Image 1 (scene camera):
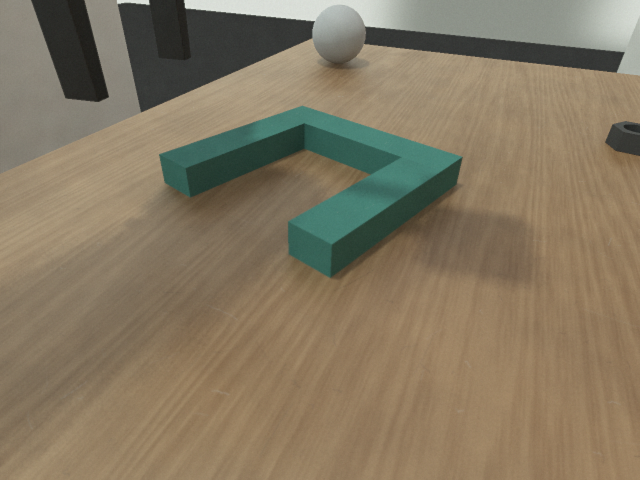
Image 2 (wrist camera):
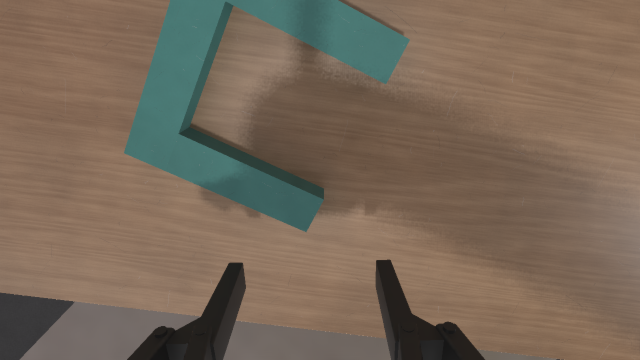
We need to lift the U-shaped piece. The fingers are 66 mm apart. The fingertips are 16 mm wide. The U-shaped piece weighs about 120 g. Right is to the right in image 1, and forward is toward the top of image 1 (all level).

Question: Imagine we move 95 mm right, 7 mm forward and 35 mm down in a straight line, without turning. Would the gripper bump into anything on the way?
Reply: No
